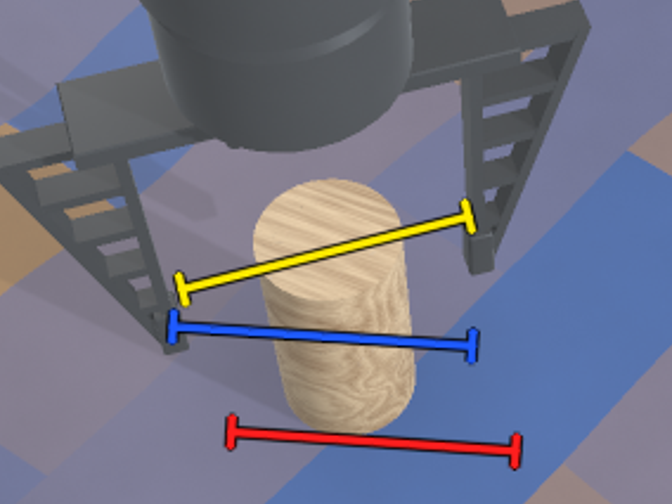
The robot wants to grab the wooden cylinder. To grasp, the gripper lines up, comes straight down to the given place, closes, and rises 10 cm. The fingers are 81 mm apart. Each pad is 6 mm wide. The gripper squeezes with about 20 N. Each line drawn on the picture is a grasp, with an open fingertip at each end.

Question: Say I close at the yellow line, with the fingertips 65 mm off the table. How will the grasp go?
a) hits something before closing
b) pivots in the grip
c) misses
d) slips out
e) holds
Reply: e
